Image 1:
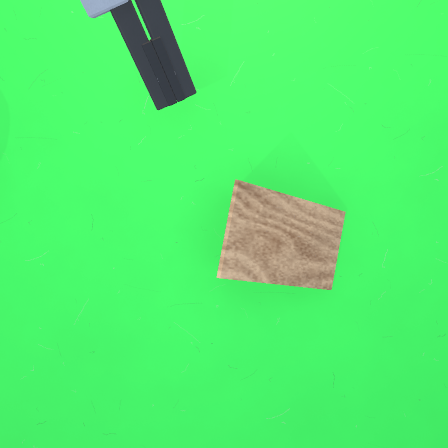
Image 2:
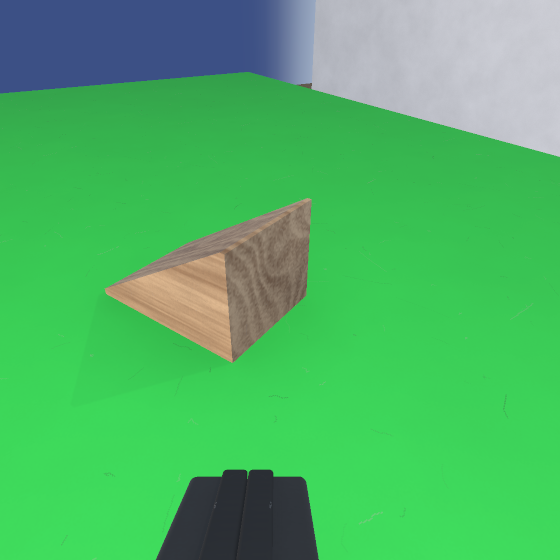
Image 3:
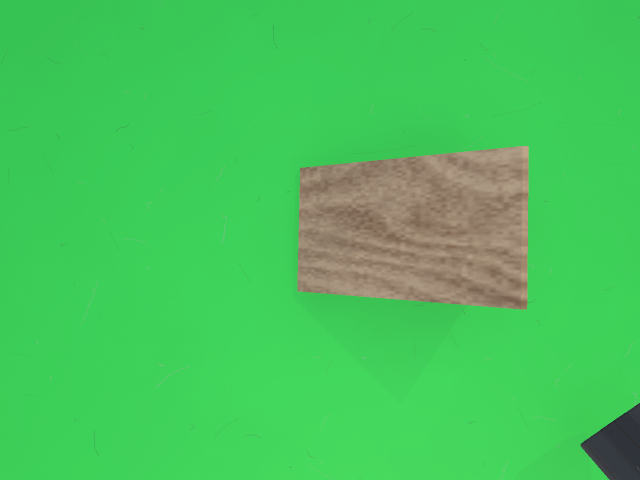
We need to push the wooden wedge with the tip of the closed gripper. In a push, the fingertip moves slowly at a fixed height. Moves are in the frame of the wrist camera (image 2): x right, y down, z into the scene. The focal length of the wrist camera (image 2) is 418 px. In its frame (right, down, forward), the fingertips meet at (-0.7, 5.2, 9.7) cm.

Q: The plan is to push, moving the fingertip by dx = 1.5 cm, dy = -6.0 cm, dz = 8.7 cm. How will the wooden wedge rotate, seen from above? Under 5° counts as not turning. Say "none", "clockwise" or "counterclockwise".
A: counterclockwise

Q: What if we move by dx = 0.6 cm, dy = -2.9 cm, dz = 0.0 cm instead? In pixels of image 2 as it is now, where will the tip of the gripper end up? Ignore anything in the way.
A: (274, 376)

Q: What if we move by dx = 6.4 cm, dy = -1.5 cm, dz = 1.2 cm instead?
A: (499, 420)

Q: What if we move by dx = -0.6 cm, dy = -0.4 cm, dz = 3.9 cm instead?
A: (238, 425)
